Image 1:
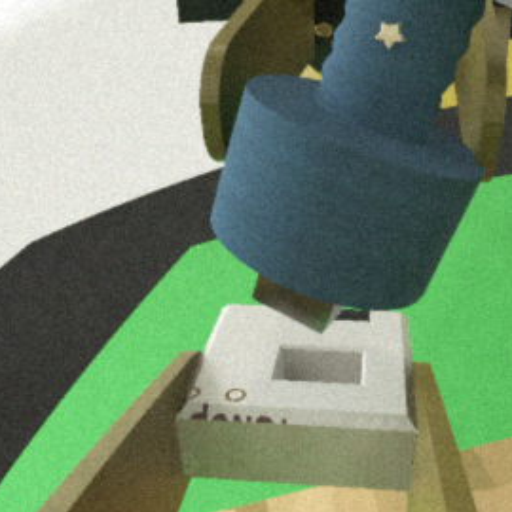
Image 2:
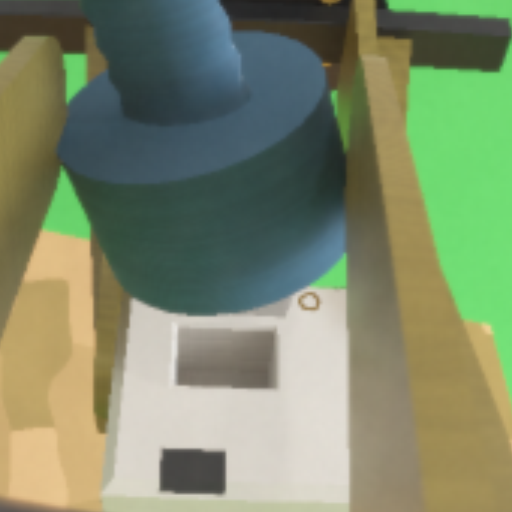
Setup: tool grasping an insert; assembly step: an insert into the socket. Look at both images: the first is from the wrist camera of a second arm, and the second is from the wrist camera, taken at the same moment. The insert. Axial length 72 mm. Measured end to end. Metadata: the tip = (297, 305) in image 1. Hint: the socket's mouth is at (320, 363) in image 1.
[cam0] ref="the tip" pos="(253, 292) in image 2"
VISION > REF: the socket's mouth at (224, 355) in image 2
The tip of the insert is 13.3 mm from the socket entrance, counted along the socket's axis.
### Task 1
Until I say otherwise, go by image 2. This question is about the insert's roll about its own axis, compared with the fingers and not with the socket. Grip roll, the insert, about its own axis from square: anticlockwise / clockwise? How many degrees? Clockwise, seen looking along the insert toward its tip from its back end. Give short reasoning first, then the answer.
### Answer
Across its tip, its midline runs from (214, 290) to (294, 294)
Square in the fingers, that would run from (212, 298) to (296, 286)
So it's rolled about 15° clockwise
Answer: clockwise, 15 degrees

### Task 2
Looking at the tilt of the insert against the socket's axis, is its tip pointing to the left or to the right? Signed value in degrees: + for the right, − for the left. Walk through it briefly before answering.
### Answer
Tip at (253, 292)
30 mm back along its center line: (197, 135)
If it were straight, that would be at (265, 143)
The difference has a component of 68.8 px to the left
At about 7.59 px/mm, that's 68.8 / 7.59 = 9.1 mm
Its back end leans asin(9.1 / 30) = 18° that way, so its tip points to the right
Answer: 18

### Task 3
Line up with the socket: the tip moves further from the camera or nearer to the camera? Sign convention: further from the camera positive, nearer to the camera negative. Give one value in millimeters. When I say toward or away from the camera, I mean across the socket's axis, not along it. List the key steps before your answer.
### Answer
Image 2: tip at (253, 292), socket at (224, 355)
Image 1: tip at (297, 305), socket at (320, 363)
Let g be the gap along the axis, d the offset away from image 2's camera, and s the offset to the right in image 2
s ≈ 3.9 mm
In image 2 it looks 9.8 mm out along the axis: 0.6 g + 0.8 d - 0.02 s = 9.8
In image 1 it looks 10.2 mm out along the axis: 0.85 g - 0.53 d + 0.06 s = 10.2
Solving: g = 13.2 mm, d = 2.4 mm
Answer: -2.4

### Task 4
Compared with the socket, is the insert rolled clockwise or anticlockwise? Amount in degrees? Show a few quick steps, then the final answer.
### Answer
Across its tip, its midline runs from (214, 290) to (294, 294)
Matched to the socket, that would run from (212, 299) to (296, 284)
So it's rolled about 18° clockwise
Answer: clockwise, 18 degrees

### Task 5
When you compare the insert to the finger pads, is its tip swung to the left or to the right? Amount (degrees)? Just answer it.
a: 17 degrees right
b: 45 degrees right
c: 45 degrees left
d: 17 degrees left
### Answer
a
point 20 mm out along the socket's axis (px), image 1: (322, 266)
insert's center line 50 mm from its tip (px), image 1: (402, 33)
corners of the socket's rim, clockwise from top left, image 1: (282, 345), (363, 349), (361, 382), (274, 378)
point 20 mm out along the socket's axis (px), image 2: (228, 273)
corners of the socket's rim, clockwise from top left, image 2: (177, 324), (273, 328), (274, 386), (173, 383)
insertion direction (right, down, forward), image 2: [-0.04, 0.69, 0.72]
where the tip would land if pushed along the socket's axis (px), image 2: (249, 344)
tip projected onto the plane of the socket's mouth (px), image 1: (298, 368)

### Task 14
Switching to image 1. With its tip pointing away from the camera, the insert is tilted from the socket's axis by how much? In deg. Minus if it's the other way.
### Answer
7

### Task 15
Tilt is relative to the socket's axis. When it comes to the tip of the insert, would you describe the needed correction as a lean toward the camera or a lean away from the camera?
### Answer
Toward
